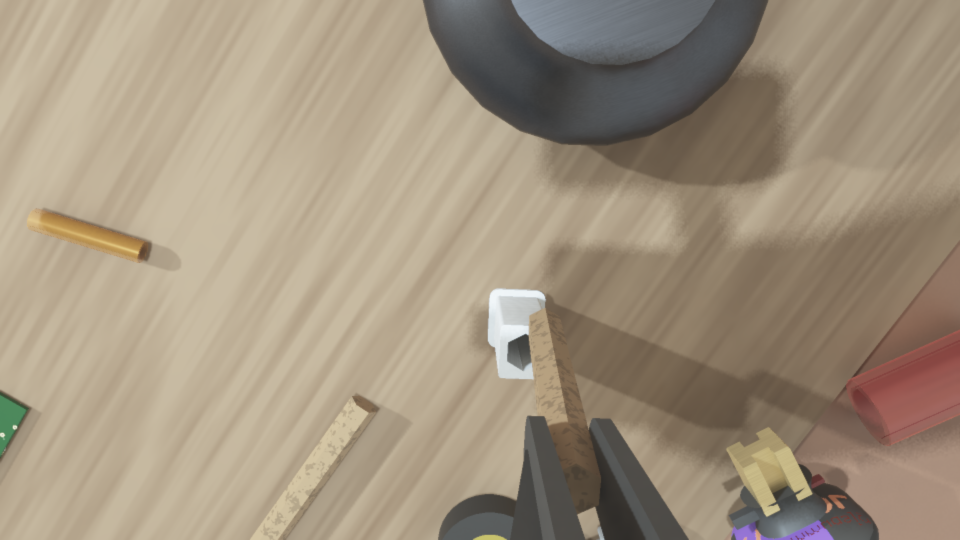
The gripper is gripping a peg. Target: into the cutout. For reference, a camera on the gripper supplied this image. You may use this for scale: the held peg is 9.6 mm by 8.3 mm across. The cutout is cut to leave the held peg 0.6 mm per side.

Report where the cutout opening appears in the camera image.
(524, 352)
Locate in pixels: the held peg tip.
(544, 324)
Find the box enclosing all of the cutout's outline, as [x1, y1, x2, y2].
[506, 334, 542, 370]
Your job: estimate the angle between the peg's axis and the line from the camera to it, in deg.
18 degrees
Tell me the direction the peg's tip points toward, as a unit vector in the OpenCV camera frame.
[0.03, -0.24, 0.97]
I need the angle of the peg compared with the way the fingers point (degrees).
4 degrees
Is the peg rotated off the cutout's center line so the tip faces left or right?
right
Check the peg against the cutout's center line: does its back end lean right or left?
left
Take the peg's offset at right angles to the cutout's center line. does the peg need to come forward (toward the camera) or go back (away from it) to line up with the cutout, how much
back, 6.9 mm
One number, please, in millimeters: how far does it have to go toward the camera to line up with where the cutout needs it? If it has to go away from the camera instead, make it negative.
-6.9 mm
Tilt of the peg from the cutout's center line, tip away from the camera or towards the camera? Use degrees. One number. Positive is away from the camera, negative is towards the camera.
-2
